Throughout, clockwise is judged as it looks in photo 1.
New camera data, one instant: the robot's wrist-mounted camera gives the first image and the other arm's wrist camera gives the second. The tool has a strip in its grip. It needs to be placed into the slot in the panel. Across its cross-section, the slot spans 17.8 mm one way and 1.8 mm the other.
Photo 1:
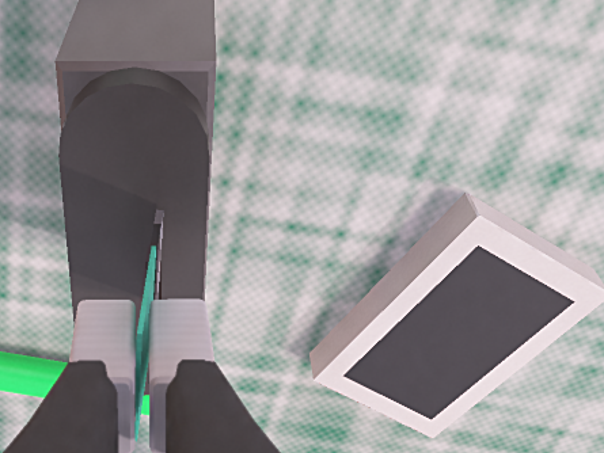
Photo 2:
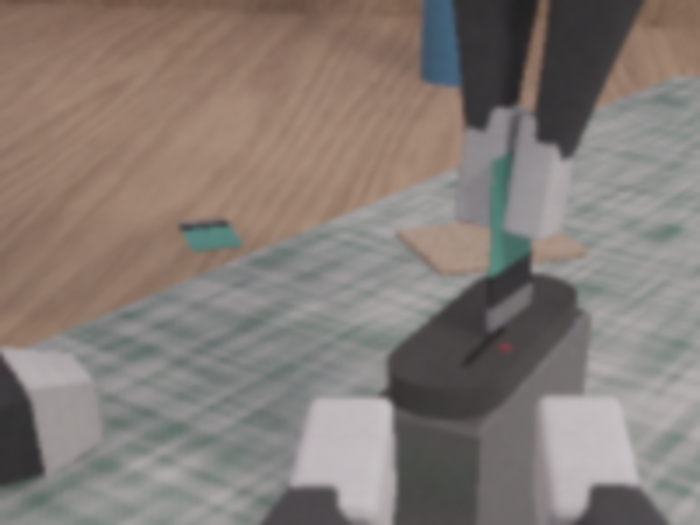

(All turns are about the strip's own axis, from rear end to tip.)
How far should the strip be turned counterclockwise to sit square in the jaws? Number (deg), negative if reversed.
3
